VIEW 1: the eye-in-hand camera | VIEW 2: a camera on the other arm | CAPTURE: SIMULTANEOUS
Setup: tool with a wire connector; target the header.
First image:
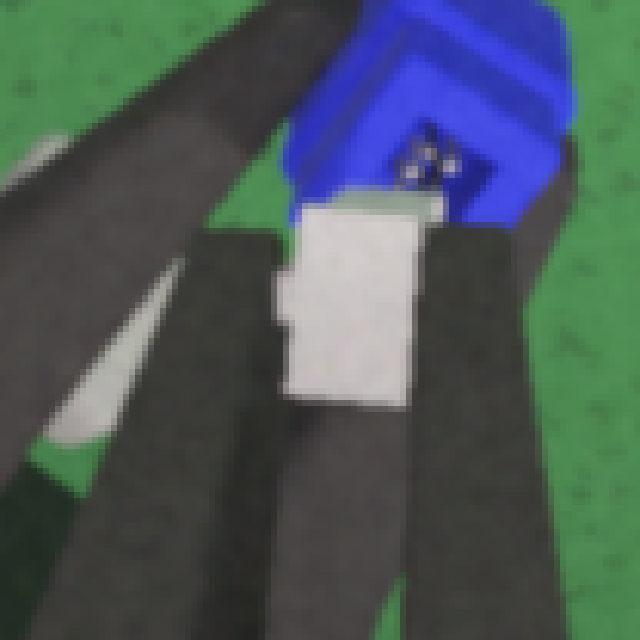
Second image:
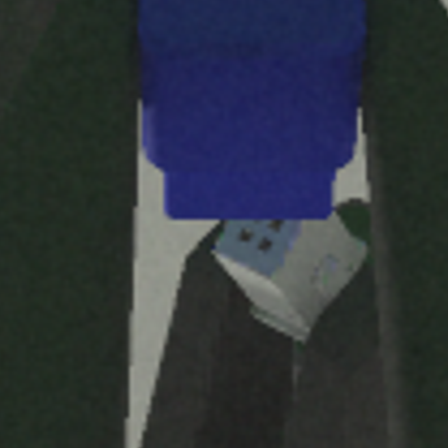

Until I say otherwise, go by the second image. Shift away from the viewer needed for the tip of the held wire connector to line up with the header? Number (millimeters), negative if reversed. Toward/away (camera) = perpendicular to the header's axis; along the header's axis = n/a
0.6
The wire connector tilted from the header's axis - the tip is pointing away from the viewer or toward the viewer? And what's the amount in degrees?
15° toward
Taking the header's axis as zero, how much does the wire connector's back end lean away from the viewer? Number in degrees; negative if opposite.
15
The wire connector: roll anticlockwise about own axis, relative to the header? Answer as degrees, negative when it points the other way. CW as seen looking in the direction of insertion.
32
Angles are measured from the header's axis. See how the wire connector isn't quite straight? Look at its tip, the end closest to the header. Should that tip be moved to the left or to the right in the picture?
Right
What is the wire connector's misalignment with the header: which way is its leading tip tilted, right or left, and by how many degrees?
Left, 15 degrees
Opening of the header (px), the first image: (423, 190)
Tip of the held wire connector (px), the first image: (391, 257)
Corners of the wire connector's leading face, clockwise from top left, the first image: (349, 185), (443, 193), (434, 331), (338, 322)
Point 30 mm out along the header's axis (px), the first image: (406, 438)
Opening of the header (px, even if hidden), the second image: (247, 140)
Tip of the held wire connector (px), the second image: (266, 219)
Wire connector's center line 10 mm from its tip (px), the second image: (292, 256)
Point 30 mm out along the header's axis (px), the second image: (243, 333)
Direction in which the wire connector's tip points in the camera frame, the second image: [-0.26, -0.54, -0.80]
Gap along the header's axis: 10.6 mm
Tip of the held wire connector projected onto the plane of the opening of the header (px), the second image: (268, 146)
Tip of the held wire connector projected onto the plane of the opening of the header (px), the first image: (398, 183)
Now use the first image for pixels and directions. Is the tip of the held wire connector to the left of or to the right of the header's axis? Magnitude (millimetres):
1.9 mm left
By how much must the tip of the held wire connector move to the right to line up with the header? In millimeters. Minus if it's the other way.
1.9
